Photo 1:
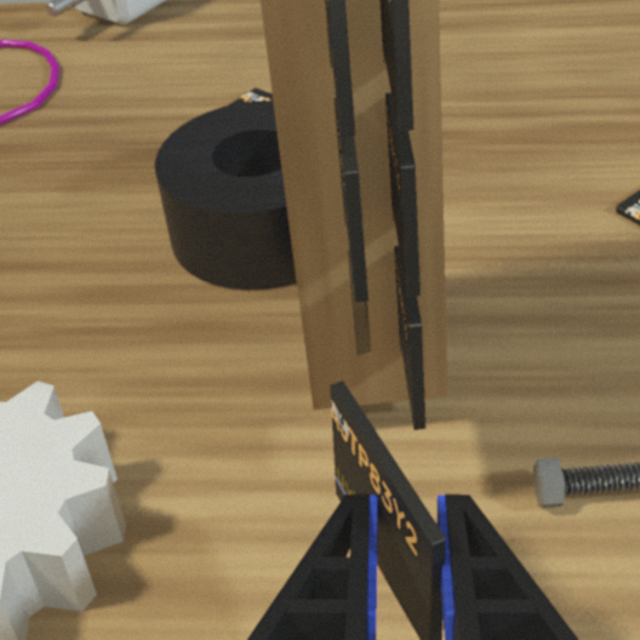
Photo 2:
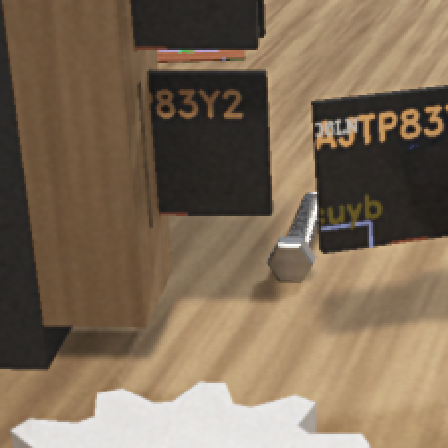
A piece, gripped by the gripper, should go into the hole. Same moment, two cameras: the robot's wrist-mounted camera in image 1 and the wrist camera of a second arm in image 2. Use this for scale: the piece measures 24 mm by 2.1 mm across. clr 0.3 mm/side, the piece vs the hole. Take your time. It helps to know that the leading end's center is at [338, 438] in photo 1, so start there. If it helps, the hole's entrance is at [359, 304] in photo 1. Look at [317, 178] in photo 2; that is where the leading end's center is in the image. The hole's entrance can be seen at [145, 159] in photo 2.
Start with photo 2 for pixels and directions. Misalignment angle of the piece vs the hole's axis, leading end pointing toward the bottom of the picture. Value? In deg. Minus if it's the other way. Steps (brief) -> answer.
Leading end at [317, 178]
10 mm back along its center line: [377, 171]
If it were straight, that would be at [380, 179]
The difference has a component of 8.0 px toward the top of the picture
At about 6.47 px/mm, that's 8.0 / 6.47 = 1.2 mm
Its back end leans asin(1.2 / 10) = 7° that way, so its leading end points toward the bottom of the picture
Answer: 7

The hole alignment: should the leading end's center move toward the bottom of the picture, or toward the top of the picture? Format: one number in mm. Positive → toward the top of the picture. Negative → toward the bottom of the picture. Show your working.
Leading end at [317, 178], hole at [145, 159]
Gap along the axis ≈ 28.4 mm
Pushed straight in, it lands at [139, 177]
Its miss has a component of 18.8 px toward the bottom of the picture
Scale that way ≈ 6.35 px/mm
Offset = 18.8 / 6.35 = 3.0 mm
Answer: 3.0

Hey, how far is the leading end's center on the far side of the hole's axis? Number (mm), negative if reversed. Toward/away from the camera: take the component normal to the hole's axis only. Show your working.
Photo 2: leading end at [317, 178], hole at [145, 159]
Photo 1: leading end at [338, 438], hole at [359, 304]
Let g be the gap along the axis, d the offset away from photo 2's camera, and s the offset downward in photo 2
s ≈ 3.0 mm
In photo 2 it looks 26.8 mm out along the axis: 0.98 g + 0.21 d = 26.8
In photo 1 it looks -5.5 mm across the axis (right is positive): 0.94 d - 0.33 s = -5.5
Solving: g = 28.4 mm, d = -4.8 mm
Answer: -4.8

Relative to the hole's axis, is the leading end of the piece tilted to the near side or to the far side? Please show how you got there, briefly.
If it were straight, the piece would be seen about 84° from end-on
It's seen about 104° from end-on
Its back end leans 104 - 84 = 20° to the far side, so its leading end points to the near side
Answer: near side

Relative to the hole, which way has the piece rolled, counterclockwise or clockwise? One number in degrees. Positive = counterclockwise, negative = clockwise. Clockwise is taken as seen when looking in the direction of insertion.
-3
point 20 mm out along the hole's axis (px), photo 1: [369, 388]
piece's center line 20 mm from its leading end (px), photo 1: [397, 533]
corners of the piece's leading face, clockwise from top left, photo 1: [329, 383], [342, 379], [347, 488], [335, 493]
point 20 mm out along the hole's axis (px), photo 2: [267, 159]
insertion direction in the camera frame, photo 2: [-0.99, -0.02, 0.10]
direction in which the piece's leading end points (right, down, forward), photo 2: [-0.96, 0.16, -0.21]
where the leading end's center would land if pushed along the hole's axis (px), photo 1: [328, 313]

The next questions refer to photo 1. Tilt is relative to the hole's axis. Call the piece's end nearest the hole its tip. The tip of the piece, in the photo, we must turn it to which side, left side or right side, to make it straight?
right

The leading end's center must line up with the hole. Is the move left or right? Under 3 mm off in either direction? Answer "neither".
right

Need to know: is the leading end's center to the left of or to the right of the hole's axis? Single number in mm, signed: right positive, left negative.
-5.5
